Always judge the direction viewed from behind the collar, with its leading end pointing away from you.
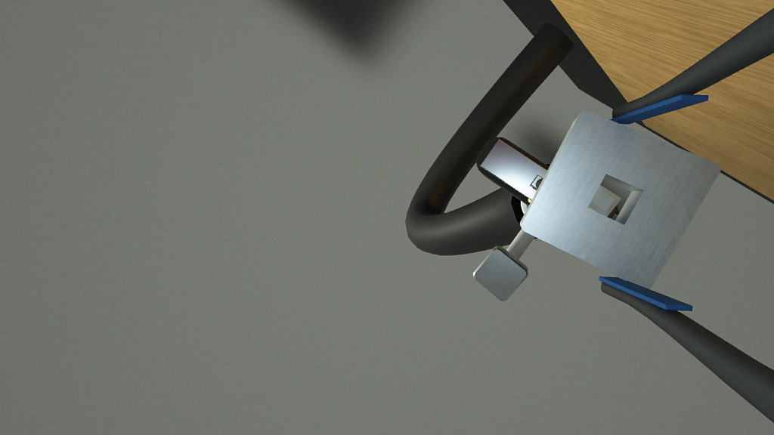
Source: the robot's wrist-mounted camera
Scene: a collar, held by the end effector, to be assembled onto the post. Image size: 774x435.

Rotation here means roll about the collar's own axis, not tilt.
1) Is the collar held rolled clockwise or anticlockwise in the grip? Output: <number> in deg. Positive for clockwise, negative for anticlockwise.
23.7
